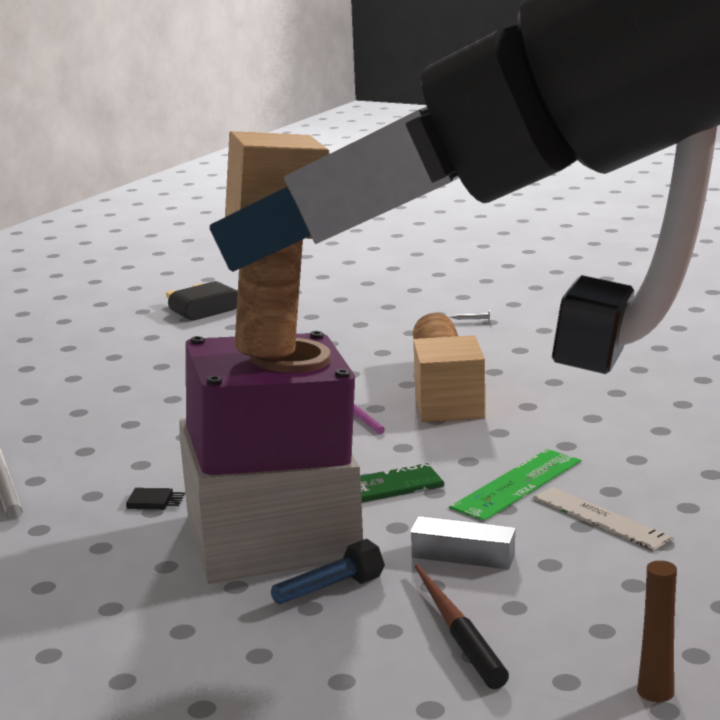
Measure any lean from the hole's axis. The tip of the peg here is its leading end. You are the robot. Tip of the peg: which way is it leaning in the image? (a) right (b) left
b
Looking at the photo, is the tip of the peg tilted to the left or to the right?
To the left.
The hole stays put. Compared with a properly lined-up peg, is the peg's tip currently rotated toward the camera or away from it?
The tip is rotated 2° toward the camera.
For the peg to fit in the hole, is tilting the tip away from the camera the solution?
Yes
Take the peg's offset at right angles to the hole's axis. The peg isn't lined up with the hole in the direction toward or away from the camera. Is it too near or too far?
Too near
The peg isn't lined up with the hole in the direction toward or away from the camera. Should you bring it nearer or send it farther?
Farther
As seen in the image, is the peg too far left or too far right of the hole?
Too far left
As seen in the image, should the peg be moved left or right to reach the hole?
Right
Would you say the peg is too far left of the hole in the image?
Yes
